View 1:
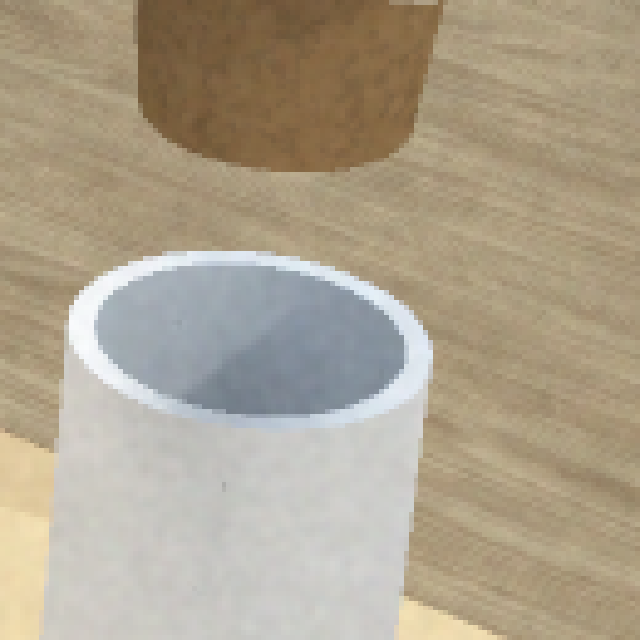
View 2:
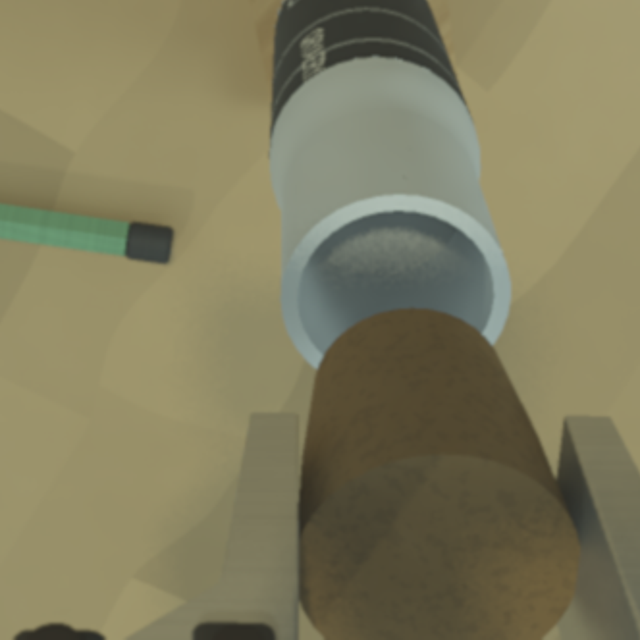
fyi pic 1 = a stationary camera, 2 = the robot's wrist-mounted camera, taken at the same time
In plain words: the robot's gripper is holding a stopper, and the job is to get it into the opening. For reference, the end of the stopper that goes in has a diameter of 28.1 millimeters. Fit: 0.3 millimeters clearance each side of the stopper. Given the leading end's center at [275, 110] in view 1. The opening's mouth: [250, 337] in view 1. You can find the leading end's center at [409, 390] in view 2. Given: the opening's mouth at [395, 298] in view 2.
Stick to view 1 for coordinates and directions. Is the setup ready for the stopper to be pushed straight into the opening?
Yes. It's lined up and straight, so slide it straight in.
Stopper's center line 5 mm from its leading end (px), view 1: [281, 59]
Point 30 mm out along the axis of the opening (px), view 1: [282, 39]
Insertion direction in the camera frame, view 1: [-0.07, 0.89, 0.44]
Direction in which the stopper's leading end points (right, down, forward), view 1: [-0.07, 0.89, 0.45]
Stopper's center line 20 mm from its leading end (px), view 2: [424, 492]
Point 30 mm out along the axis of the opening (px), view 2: [414, 422]
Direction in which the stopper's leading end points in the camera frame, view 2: [0.01, -0.41, 0.91]
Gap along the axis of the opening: 23.1 mm
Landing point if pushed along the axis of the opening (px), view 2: [394, 299]
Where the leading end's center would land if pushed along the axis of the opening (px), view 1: [251, 337]

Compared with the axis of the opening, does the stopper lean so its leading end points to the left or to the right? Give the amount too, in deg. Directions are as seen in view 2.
0.0°

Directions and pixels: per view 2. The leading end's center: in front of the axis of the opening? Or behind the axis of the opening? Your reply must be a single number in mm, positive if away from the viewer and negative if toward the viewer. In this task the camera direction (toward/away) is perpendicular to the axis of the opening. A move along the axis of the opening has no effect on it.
0.1

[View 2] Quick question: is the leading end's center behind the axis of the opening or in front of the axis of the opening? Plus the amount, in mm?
0.1 mm behind

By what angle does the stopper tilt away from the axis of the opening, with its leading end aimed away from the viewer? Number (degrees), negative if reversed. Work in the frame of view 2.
0.1
